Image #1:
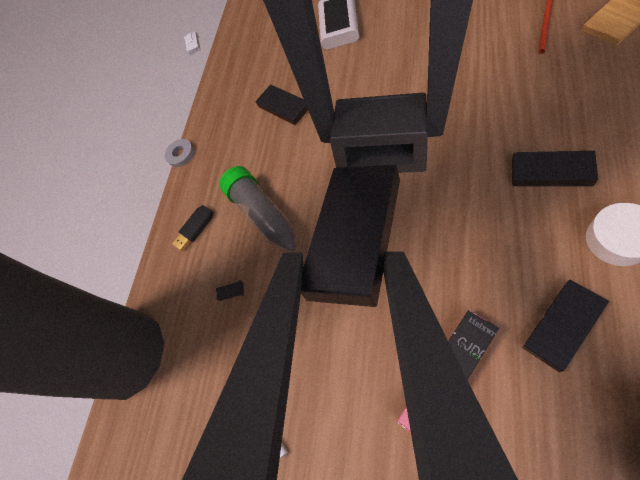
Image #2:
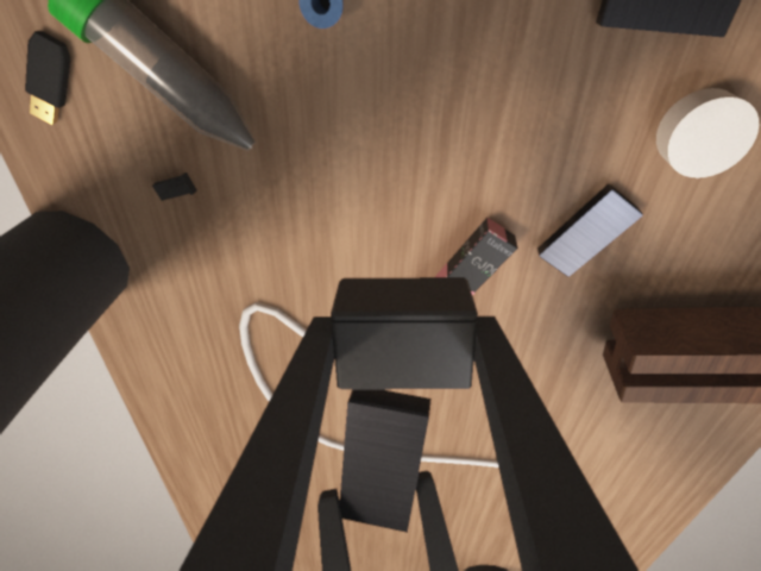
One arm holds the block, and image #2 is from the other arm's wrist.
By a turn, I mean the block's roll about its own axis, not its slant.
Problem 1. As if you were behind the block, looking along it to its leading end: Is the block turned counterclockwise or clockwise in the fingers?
Counterclockwise
